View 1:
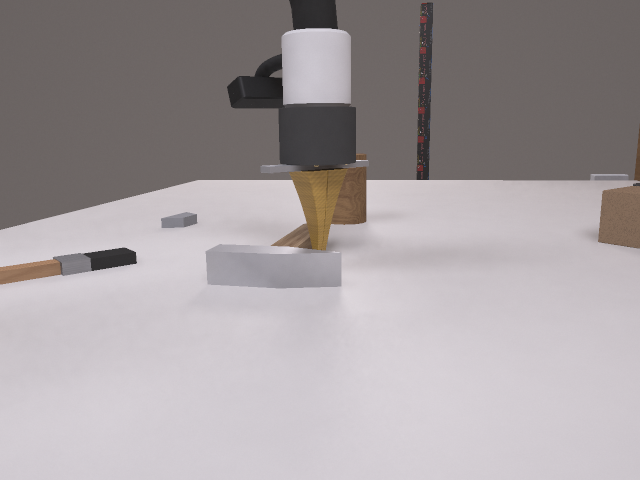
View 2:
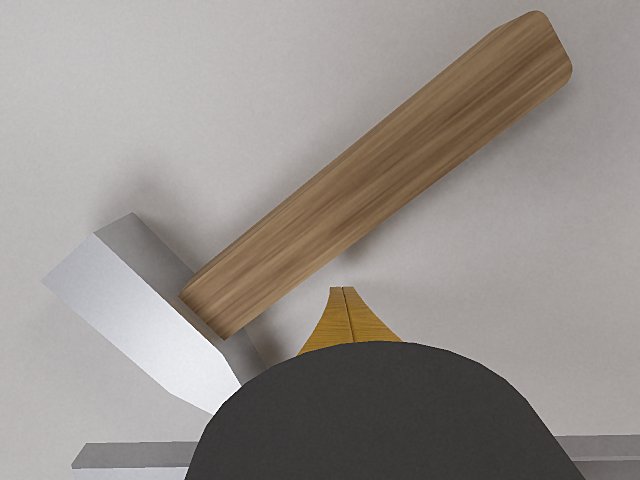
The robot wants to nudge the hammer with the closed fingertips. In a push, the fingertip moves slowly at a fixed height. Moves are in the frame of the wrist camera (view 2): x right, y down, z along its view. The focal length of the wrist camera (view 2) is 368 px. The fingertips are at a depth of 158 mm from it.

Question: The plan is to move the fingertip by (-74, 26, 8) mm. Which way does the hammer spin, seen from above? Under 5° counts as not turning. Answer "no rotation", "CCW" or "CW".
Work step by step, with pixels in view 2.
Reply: The push goes from (341, 292) to (176, 347).
In view 2, it goes mostly left.
The center of mass is at (189, 312).
The push's line passes below the center of mass.
Pushing left, below the center of mass, turns it clockwise.
Answer: CW

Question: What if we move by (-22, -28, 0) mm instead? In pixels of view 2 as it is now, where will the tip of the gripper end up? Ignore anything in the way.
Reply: (290, 227)

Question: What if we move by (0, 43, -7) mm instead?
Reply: (342, 400)

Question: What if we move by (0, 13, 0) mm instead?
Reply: (341, 322)

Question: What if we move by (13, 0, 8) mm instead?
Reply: (370, 290)

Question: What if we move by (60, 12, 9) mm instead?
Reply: (472, 315)
